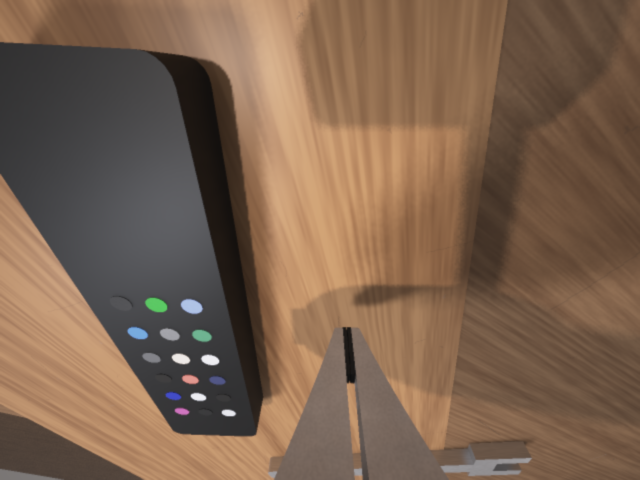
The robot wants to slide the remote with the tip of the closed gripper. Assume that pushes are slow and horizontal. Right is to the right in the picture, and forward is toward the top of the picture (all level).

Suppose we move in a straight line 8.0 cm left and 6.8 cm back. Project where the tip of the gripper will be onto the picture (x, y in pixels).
(198, 405)

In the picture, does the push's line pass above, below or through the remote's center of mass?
Below it

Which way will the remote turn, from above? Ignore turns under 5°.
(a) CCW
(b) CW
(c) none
b
